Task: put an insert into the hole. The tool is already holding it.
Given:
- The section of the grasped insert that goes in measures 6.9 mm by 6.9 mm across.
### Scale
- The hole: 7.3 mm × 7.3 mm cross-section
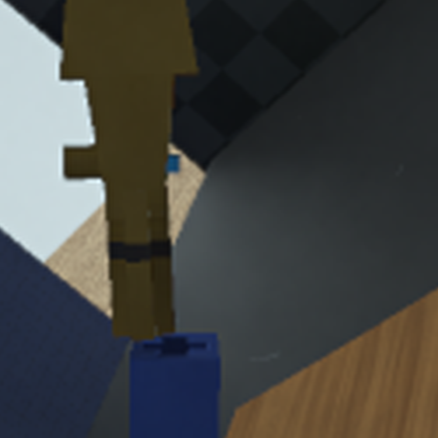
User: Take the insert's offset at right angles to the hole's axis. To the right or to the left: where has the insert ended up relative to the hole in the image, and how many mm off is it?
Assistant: To the left, 3.5 mm

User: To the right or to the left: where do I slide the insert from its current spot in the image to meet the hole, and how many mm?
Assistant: To the right, 3.5 mm

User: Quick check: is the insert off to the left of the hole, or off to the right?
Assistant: It's off to the left.

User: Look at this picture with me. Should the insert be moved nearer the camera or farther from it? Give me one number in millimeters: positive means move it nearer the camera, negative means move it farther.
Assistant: -2.6 mm

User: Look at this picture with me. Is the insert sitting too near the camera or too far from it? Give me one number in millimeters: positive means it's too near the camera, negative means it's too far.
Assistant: +2.6 mm

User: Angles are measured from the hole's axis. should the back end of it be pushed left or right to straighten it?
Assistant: right

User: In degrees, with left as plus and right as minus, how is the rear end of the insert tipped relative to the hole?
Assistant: +3°

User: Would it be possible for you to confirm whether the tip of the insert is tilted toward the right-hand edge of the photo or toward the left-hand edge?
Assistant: It is tilted toward the right-hand edge.
